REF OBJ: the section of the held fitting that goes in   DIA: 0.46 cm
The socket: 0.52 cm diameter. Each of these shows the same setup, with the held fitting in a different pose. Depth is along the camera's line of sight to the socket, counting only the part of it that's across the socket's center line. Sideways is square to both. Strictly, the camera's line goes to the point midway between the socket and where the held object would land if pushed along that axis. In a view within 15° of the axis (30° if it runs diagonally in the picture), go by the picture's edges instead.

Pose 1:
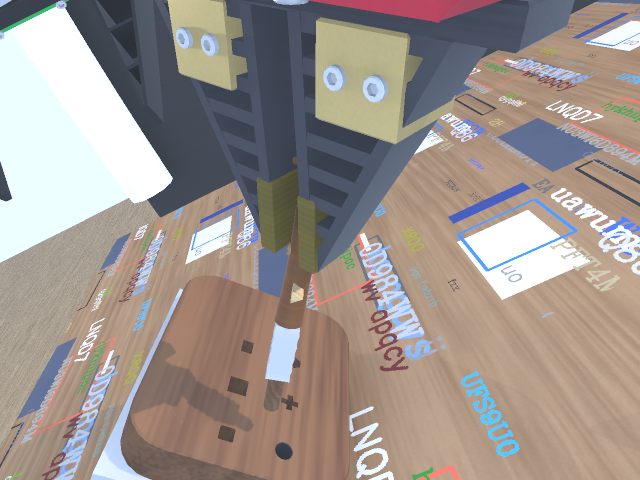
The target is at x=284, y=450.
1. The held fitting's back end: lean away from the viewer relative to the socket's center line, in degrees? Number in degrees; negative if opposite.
5

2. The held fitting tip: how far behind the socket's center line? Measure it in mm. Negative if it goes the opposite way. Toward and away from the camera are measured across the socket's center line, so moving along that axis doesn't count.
1.5
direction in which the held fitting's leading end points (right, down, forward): [-0.20, 0.91, 0.37]
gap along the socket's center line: 11.2 mm

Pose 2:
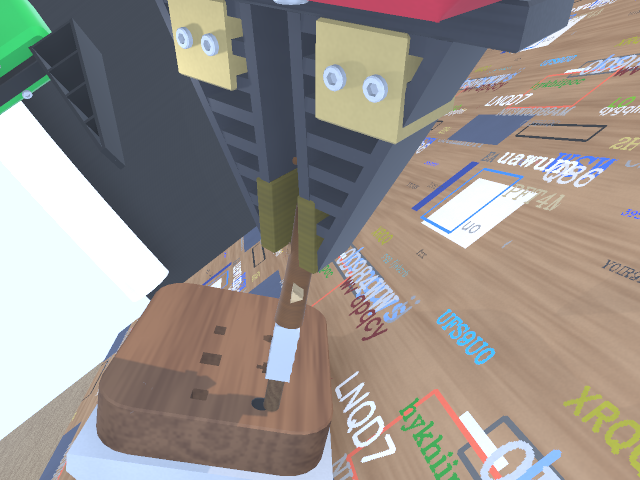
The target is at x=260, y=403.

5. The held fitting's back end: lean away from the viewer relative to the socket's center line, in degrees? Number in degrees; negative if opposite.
-2

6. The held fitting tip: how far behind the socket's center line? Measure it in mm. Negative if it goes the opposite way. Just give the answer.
-0.4
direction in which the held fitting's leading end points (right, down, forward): [-0.20, 0.91, 0.37]
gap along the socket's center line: 0.2 mm

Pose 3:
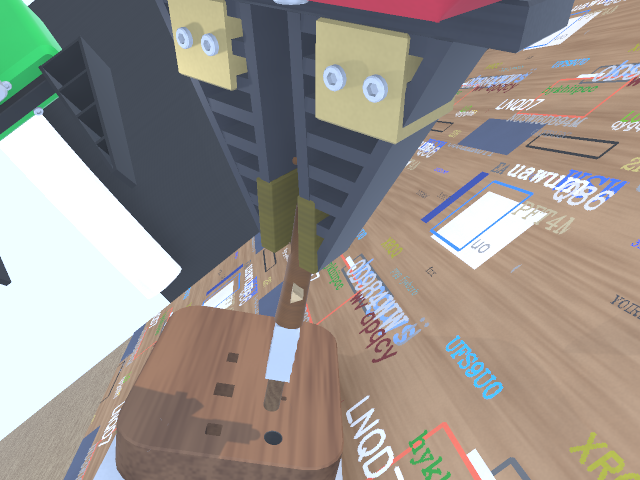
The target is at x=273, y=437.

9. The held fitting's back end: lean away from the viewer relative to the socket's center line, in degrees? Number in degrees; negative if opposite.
0
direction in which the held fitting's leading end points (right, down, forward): [-0.20, 0.91, 0.37]
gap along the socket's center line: 11.4 mm

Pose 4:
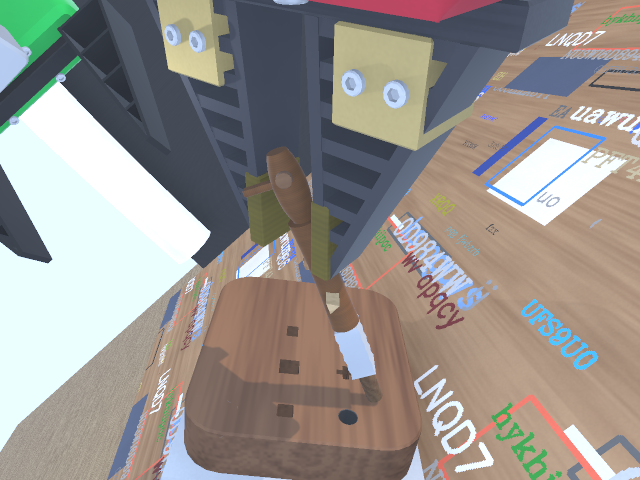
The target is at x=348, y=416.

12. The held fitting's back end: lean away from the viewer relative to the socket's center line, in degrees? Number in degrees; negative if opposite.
-9

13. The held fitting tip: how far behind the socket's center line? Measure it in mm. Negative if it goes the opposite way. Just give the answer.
8.8
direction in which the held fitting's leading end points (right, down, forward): [0.32, 0.82, 0.46]
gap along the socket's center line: 1.6 mm

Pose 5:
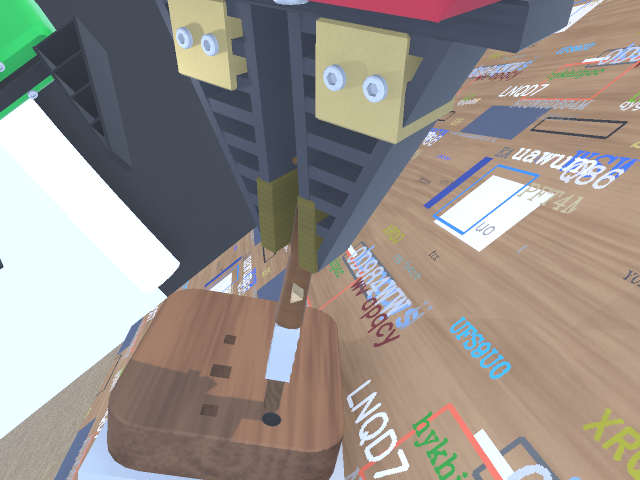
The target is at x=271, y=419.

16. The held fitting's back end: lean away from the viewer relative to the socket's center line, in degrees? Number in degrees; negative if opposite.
0

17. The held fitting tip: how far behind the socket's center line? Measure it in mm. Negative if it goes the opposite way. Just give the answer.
2.5
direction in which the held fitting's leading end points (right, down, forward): [-0.20, 0.91, 0.37]
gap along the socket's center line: 2.3 mm

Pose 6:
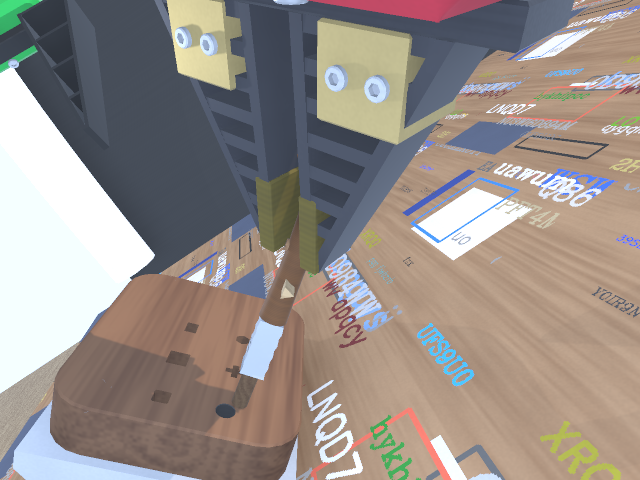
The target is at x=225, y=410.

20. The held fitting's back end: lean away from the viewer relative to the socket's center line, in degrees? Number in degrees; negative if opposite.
1

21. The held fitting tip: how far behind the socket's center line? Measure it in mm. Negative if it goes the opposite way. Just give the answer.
3.9
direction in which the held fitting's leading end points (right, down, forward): [-0.36, 0.88, 0.31]
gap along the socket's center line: 0.3 mm

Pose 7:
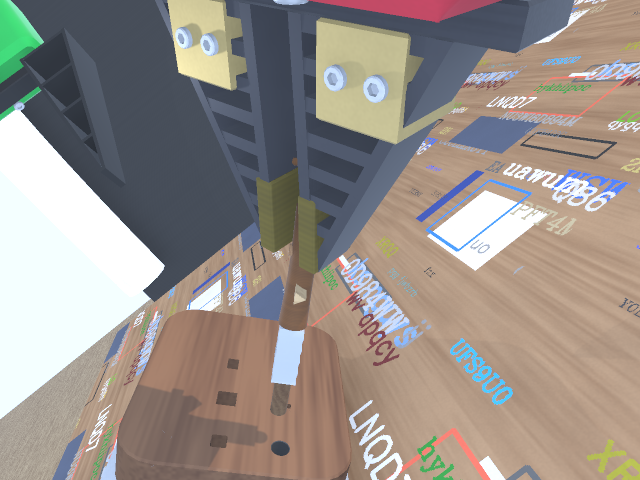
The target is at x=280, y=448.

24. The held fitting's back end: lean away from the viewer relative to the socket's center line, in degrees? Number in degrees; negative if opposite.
1

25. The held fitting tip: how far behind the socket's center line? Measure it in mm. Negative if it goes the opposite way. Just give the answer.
2.8
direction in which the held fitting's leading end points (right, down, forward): [-0.16, 0.92, 0.36]
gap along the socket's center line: 10.7 mm

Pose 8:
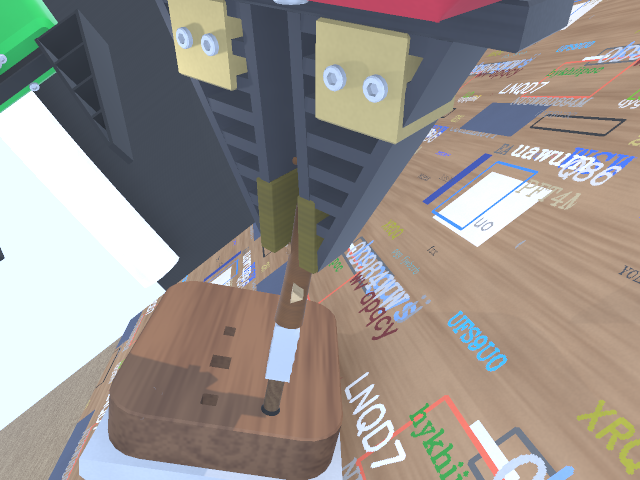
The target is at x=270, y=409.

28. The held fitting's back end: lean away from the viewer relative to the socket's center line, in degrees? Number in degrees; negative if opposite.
0

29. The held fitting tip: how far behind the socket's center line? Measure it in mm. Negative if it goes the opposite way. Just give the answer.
0.0
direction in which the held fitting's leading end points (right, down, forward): [-0.20, 0.91, 0.37]
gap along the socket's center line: 1.1 mm
